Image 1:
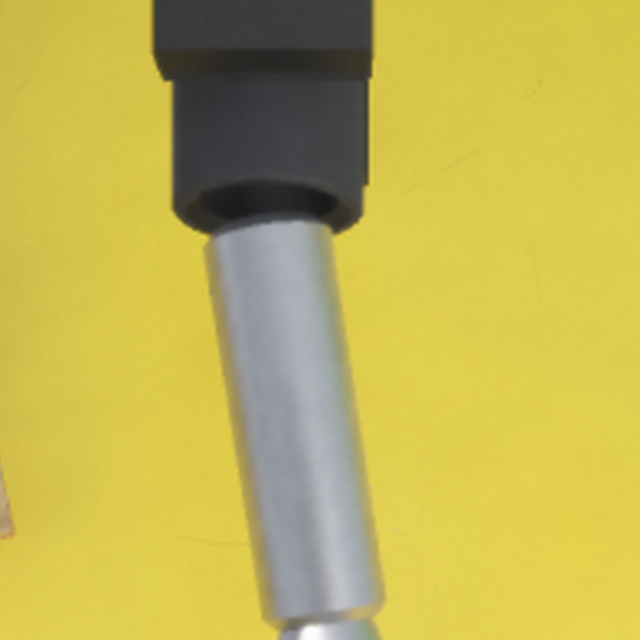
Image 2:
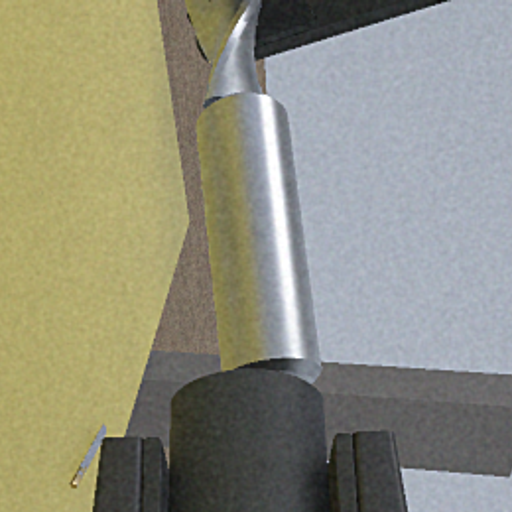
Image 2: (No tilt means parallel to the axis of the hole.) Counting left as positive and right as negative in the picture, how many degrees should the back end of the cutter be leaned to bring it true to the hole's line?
-5°

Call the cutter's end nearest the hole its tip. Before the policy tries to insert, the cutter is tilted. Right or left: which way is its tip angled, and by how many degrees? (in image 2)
Right, 5 degrees

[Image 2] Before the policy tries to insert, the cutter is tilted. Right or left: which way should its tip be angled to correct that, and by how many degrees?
Left, 5 degrees

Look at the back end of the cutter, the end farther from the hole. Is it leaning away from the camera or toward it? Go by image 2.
Toward it

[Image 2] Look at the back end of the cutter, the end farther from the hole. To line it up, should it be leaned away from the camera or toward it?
Away

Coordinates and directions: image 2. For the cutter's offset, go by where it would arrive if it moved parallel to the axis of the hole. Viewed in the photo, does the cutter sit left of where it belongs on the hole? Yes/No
No

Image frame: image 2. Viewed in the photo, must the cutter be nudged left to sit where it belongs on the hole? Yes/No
Yes

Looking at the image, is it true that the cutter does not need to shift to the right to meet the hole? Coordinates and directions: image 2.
Yes
